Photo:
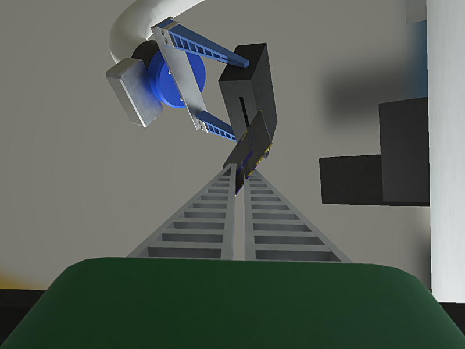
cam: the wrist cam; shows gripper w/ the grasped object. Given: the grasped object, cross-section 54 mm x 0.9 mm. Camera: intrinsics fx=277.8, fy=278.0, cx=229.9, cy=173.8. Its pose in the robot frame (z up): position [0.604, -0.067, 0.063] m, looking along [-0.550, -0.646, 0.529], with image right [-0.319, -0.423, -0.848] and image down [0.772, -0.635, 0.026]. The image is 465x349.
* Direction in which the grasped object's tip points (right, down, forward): [0.04, -0.40, 0.91]
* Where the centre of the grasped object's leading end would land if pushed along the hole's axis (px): [247, 120]
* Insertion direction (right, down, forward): [0.28, -0.77, 0.57]
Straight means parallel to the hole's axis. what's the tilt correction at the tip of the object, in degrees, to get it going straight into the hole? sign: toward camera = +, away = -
+32°
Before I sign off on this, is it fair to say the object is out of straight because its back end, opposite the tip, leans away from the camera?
No
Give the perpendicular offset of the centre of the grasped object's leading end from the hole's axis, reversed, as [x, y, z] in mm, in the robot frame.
[0.1, -4.1, 2.0]
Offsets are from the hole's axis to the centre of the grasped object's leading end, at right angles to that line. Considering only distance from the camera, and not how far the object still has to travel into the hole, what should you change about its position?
Move it farther from the camera
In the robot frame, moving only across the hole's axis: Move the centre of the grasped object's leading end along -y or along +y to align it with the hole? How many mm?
-y, 4.1 mm
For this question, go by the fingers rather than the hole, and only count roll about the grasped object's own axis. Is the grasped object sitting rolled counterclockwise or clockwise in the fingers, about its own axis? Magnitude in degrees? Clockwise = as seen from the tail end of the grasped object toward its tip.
Clockwise, 32°
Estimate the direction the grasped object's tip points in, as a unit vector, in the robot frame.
[-0.83, -0.35, 0.44]
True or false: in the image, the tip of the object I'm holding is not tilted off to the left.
False
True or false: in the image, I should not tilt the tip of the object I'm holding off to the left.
True
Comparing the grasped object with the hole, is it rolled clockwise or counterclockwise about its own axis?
Clockwise
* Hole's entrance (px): [247, 124]
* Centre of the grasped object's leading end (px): [241, 138]
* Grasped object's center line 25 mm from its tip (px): [241, 148]
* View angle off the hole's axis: 44°
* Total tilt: 32°
